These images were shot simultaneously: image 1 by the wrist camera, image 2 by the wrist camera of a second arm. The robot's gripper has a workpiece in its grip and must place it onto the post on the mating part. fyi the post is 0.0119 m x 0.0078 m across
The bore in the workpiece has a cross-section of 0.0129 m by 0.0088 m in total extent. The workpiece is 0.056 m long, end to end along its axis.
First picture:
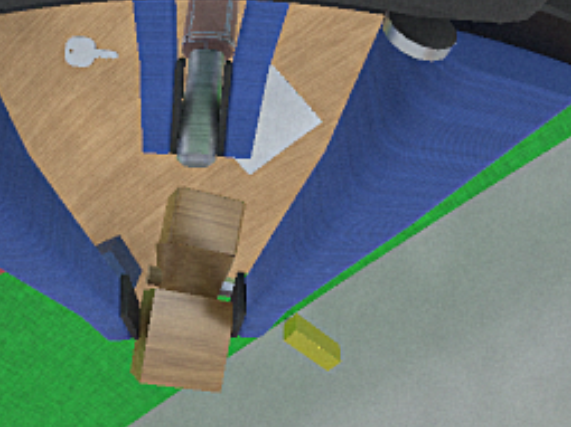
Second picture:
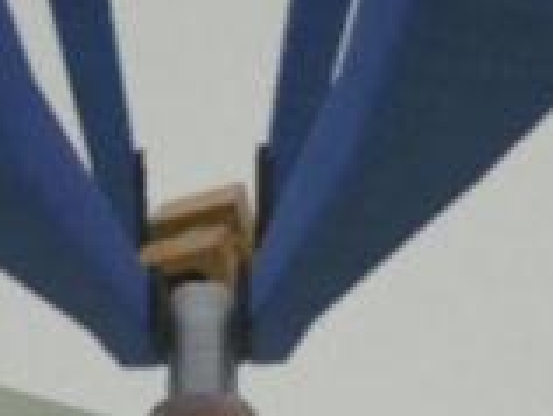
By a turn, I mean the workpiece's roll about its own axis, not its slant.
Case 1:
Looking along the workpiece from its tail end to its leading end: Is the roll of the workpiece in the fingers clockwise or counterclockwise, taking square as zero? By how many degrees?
Clockwise, 14.5°

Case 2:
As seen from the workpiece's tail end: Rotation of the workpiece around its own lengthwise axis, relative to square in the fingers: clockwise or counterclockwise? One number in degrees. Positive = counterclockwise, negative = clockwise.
-14.5

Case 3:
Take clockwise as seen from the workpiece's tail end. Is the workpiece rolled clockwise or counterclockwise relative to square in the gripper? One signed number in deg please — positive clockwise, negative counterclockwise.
+14.5

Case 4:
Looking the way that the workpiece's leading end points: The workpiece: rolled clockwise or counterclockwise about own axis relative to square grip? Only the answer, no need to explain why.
Clockwise
